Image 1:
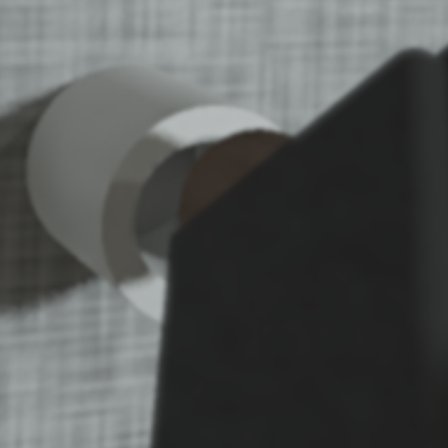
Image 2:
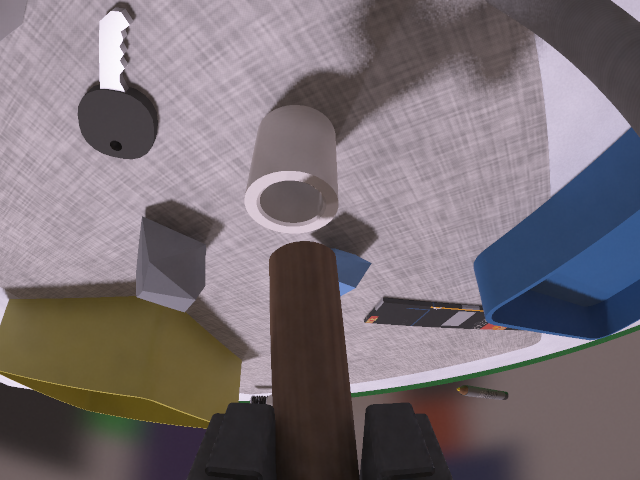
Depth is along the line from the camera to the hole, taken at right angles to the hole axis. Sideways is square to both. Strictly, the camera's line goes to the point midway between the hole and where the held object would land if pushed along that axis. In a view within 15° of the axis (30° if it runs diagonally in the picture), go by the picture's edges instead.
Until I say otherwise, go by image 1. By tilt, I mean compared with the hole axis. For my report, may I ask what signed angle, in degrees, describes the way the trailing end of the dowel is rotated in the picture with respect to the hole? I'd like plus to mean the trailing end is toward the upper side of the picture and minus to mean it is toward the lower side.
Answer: +3°

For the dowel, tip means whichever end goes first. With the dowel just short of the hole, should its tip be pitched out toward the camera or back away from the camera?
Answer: Out toward the camera

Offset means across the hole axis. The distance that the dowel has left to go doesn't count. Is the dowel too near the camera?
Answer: Yes

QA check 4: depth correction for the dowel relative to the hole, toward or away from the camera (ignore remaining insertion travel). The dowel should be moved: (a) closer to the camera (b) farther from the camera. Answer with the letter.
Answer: b

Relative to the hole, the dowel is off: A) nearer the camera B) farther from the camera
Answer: A

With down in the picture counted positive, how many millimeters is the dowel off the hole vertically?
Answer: -3 mm

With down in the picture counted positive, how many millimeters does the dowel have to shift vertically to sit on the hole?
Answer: 3 mm

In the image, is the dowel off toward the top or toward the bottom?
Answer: Top
